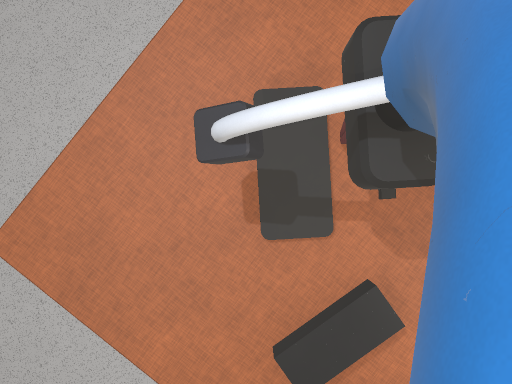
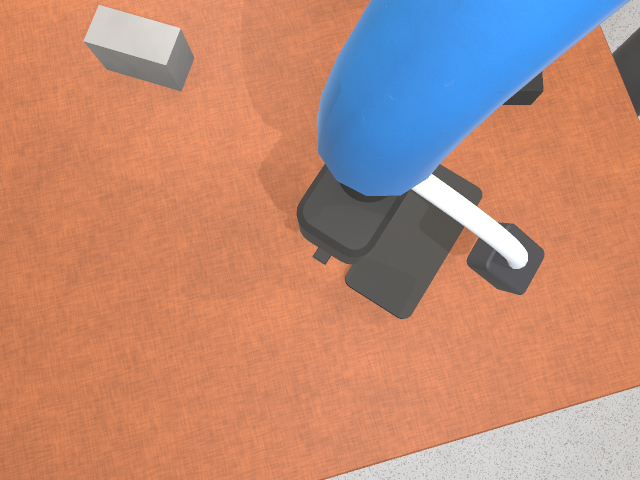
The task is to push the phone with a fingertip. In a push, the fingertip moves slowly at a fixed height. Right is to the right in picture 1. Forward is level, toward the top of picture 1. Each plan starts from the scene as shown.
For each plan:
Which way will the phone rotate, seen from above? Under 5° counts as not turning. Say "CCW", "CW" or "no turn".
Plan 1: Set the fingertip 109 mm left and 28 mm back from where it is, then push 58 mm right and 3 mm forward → no turn
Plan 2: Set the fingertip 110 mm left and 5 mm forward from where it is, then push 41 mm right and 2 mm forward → CW
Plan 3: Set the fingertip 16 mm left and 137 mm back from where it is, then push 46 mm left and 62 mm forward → CW
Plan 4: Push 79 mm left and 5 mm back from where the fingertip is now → CCW
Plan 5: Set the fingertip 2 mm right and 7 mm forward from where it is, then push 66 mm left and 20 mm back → CCW
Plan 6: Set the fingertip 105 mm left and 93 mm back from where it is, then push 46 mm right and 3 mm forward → CCW
